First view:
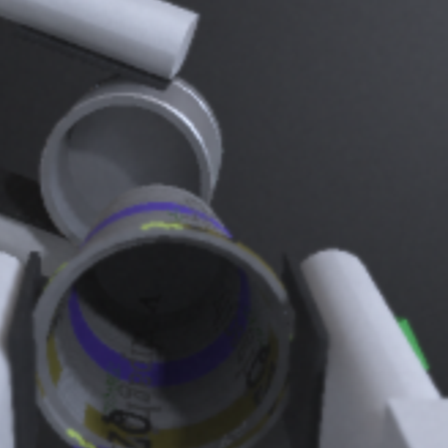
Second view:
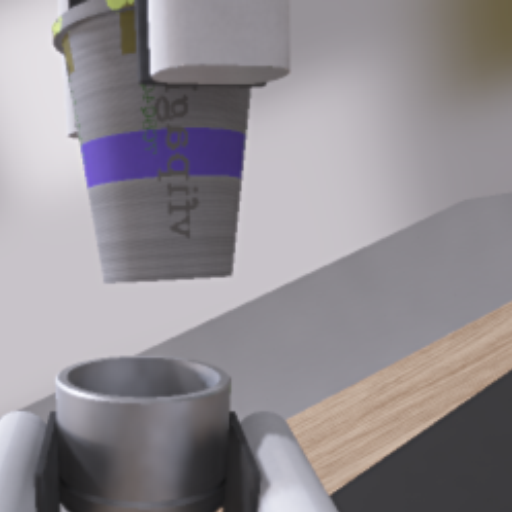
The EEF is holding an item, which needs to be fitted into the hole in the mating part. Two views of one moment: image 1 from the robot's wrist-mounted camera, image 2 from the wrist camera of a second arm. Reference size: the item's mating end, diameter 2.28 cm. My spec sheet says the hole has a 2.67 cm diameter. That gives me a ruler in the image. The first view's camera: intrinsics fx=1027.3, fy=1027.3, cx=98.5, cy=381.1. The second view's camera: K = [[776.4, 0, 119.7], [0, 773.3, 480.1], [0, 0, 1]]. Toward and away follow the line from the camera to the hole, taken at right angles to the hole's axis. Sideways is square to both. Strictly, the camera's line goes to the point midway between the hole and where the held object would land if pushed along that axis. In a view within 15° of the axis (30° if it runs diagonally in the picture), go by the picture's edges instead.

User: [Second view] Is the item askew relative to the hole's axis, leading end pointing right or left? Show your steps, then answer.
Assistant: Leading end at x=167, y=279
30 mm back along its center line: x=161, y=96
If it were straight, that would be at x=172, y=92
The difference has a component of 10.9 px left
At about 6.04 px/mm, that's 10.9 / 6.04 = 1.8 mm
Its back end leans asin(1.8 / 30) = 3° that way, so its leading end points right
Answer: Right

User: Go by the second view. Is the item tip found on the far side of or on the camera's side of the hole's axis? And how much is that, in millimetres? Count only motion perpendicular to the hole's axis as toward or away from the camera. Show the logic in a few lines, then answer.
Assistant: The second view: leading end at x=167, y=279, hole at x=143, y=375
The first view: leading end at x=156, y=253, hole at x=124, y=182
Let g be the gap along the axis, d the offset away from the second view's camera, and s the offset to the right in the second view
s ≈ 4.0 mm
In the second view it looks 17.0 mm out along the axis: 0.97 g + 0.26 d = 17.0
In the first view it looks 10.0 mm across the axis (right is positive): 0.99 d + 0.12 s = 10.0
Solving: g = 14.9 mm, d = 9.6 mm
Answer: 9.6 mm to the far side

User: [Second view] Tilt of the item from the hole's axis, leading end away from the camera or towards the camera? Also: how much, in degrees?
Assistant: 8° towards

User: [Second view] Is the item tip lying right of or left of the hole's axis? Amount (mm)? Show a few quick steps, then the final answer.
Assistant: Leading end at x=167, y=279, hole at x=143, y=375
Gap along the axis ≈ 15.0 mm
Pushed straight in, it lands at x=165, y=362
Its miss has a component of 22.5 px right
Scale that way ≈ 5.56 px/mm
Offset = 22.5 / 5.56 = 4.0 mm
Answer: 4.0 mm right
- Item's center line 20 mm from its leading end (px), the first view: x=158, y=298
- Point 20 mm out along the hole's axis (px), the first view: x=105, y=217
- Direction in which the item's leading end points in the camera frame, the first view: [0.03, -0.44, 0.90]
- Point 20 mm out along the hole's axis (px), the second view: x=144, y=257
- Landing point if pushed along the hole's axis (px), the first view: x=166, y=224

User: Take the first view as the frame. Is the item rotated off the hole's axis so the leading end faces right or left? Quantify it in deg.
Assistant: 8° left

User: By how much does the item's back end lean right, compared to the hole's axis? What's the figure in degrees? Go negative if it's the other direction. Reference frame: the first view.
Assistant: +8

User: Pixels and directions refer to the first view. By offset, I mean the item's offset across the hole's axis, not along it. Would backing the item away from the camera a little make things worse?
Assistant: Yes

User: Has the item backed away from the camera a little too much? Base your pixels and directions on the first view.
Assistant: Yes
